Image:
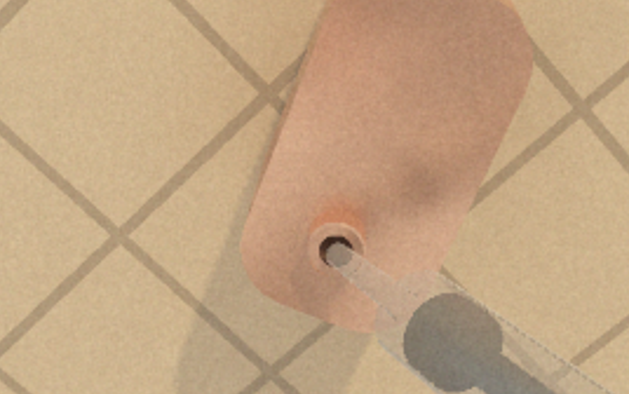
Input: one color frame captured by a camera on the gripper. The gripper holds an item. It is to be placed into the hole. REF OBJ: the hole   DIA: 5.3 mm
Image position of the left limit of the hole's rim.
(318, 249)

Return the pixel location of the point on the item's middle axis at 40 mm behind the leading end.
(478, 362)

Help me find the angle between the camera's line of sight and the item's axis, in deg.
34°

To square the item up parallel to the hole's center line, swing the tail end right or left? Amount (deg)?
left, 29°

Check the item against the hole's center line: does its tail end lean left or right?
right

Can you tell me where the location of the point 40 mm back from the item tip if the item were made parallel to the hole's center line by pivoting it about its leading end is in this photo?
(325, 376)

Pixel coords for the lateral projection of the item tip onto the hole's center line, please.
(335, 253)

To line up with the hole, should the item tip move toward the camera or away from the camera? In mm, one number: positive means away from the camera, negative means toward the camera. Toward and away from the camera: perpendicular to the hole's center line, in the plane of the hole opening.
0.0

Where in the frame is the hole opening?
(336, 251)

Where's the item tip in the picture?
(336, 254)

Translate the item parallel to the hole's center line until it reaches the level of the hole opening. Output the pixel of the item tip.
(336, 251)

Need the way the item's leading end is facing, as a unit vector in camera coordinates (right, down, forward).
[-0.51, -0.43, 0.75]

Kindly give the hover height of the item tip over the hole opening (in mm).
1.1 mm

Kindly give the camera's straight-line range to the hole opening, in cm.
18.1 cm
